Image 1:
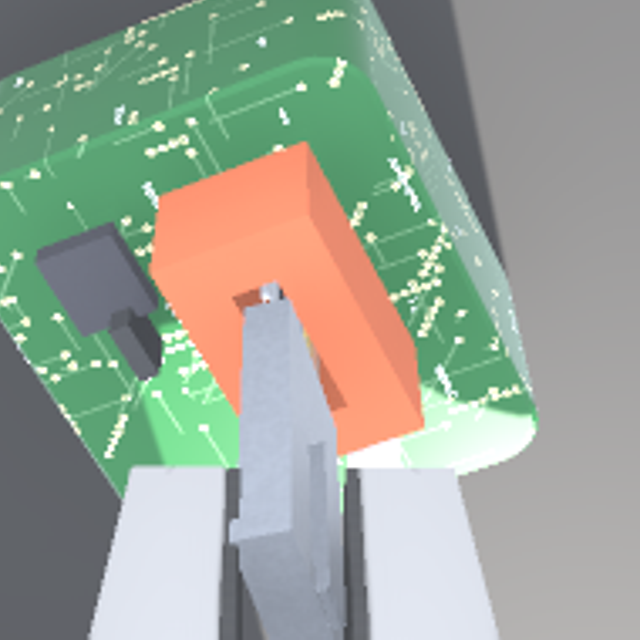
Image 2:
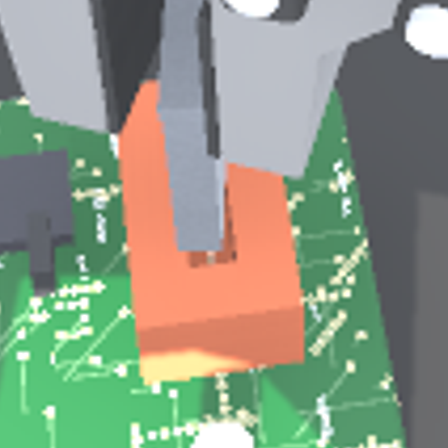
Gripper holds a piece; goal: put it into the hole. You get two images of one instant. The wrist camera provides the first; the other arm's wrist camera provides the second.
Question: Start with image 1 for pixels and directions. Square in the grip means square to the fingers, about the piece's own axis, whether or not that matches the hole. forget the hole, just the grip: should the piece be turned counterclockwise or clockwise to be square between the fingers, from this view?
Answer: clockwise
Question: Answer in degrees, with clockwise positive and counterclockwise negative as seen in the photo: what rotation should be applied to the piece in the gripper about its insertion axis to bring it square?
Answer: +16°
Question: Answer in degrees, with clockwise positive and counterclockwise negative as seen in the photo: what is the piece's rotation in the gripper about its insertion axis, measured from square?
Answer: -16°
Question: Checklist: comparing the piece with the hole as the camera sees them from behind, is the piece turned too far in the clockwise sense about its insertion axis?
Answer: Yes
